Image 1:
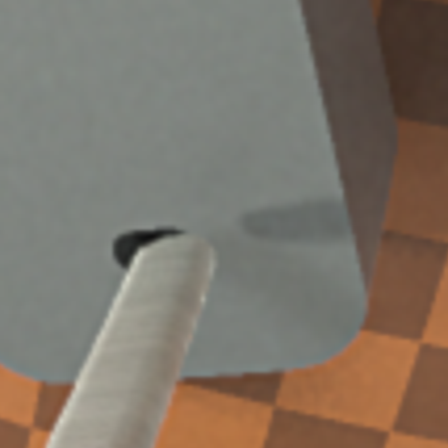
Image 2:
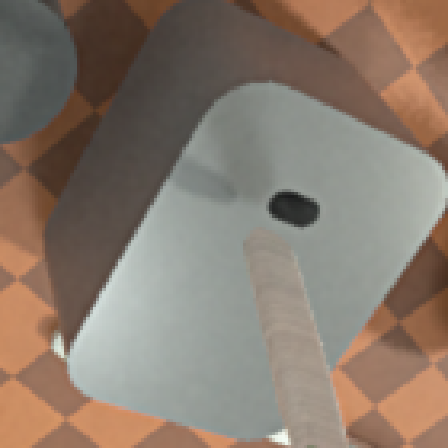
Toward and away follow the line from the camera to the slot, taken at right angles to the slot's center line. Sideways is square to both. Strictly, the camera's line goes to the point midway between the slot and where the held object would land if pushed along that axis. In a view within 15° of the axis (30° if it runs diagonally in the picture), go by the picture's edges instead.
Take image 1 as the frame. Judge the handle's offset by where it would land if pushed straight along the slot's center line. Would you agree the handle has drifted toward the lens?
Yes
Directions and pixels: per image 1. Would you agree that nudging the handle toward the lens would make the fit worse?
Yes
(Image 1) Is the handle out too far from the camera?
No
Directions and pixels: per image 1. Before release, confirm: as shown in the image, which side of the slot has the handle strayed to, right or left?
Right
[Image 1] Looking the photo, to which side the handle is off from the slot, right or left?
Right
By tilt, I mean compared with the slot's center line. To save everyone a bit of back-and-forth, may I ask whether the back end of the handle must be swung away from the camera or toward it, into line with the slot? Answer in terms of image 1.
Away
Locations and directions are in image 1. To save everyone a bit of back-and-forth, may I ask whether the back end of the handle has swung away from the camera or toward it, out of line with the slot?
Toward
